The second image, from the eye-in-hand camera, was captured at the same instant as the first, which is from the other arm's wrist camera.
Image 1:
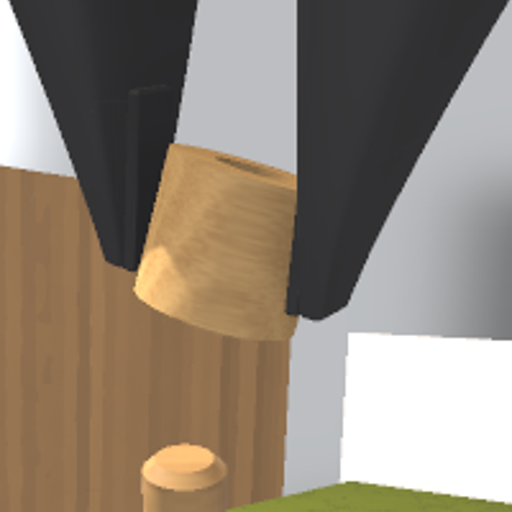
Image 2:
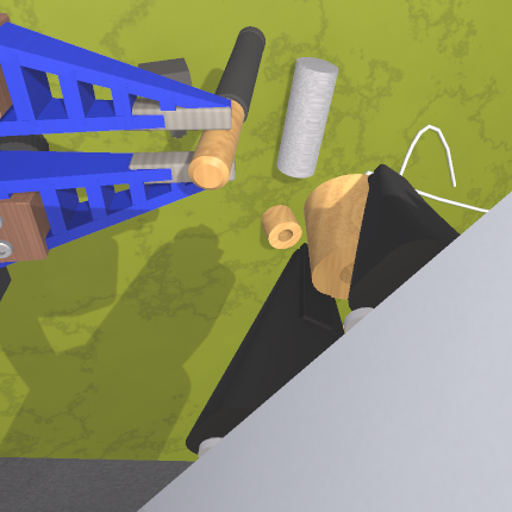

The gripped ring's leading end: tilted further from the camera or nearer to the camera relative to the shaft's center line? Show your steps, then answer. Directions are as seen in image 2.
If it were straight, the gripped ring would be seen about 35° from end-on
It's seen about 51° from end-on
Its tail end leans 51 - 35 = 16° further from the camera, so its leading end points nearer to the camera
So: nearer
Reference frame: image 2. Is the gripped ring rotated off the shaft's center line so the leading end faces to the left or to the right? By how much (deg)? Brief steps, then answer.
Leading end at (350, 205)
10 mm back along its center line: (357, 240)
If it were straight, that would be at (353, 231)
The difference has a component of 5.5 px to the right
At about 4.63 px/mm, that's 5.5 / 4.63 = 1.2 mm
Its tail end leans asin(1.2 / 10) = 7° that way, so its leading end points to the left
So: 7° left
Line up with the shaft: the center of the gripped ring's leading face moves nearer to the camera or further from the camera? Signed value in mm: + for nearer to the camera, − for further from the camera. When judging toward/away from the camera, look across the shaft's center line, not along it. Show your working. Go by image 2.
Image 2: leading end at (350, 205), shaft at (207, 176)
Image 1: leading end at (214, 312), shaft at (184, 458)
Let g be the gap along the axis, d the offset away from image 2's camera, and s the offset to the right in image 2
s ≈ 32.0 mm
In image 2 it looks -3.0 mm out along the axis: 0.54 g + 0.81 d - 0.21 s = -3.0
In image 1 it looks 18.6 mm out along the axis: 0.89 g - 0.03 d + 0.46 s = 18.6
Solving: g = 4.4 mm, d = 1.6 mm
So: 1.6
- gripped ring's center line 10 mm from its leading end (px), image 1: (235, 235)
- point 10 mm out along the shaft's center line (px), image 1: (183, 368)
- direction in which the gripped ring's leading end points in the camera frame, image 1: [-0.26, 0.87, 0.41]
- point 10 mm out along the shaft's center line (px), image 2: (199, 201)
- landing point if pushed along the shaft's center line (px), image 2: (349, 194)
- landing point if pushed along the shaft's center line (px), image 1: (214, 345)
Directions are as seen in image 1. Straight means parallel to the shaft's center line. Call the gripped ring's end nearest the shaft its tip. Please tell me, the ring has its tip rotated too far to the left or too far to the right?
Too far to the left.
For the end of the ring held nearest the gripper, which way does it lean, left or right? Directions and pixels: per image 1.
right
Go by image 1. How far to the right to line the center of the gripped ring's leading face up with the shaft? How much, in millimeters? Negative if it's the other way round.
-3.4
